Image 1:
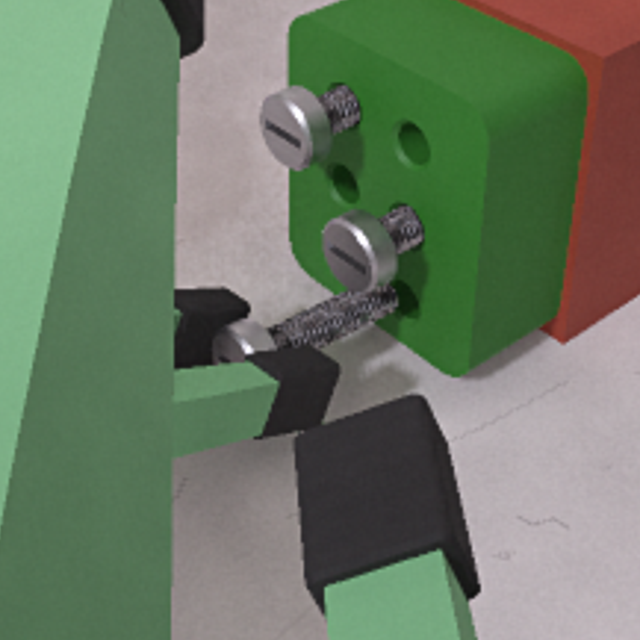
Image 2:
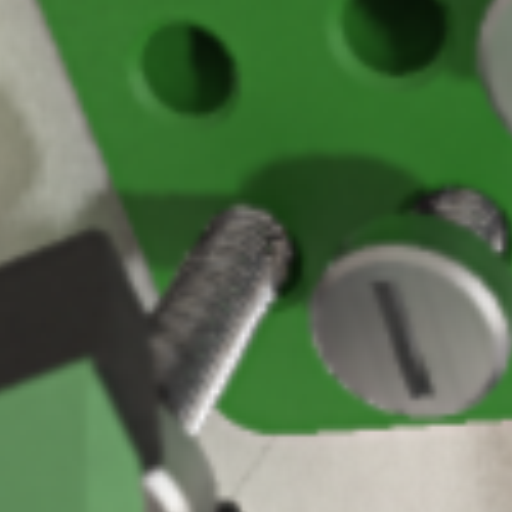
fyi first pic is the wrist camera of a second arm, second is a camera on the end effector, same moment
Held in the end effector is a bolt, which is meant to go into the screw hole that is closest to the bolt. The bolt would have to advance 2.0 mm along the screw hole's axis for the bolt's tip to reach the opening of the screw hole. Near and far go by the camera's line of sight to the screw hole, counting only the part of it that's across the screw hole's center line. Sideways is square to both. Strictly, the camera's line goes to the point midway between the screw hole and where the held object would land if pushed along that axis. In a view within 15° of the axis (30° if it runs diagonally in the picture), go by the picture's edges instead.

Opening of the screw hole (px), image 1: [402, 301]
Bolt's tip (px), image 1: [384, 293]
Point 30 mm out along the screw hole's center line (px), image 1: [286, 368]
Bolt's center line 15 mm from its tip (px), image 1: [328, 321]
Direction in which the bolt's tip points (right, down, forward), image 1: [0.77, -0.29, 0.57]
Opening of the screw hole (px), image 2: [254, 265]
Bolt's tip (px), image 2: [248, 245]
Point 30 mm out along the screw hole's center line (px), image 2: [115, 473]
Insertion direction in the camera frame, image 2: [0.39, -0.55, 0.74]
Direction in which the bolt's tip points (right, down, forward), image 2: [0.34, -0.55, 0.76]
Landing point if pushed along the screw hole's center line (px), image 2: [256, 233]
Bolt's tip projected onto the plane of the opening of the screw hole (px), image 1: [392, 289]

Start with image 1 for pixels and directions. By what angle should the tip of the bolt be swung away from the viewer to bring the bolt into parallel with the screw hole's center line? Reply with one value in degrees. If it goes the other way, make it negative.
-2.5

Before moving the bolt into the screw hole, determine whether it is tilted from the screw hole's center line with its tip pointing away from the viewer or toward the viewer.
Away

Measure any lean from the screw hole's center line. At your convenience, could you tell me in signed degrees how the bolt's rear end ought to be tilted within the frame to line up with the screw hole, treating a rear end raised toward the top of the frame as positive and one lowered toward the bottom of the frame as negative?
-2.2°

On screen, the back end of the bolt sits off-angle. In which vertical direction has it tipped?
Up

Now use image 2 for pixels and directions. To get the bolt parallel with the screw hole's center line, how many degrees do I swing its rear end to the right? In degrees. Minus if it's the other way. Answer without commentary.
-2.2

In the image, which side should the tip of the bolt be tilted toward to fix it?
Right
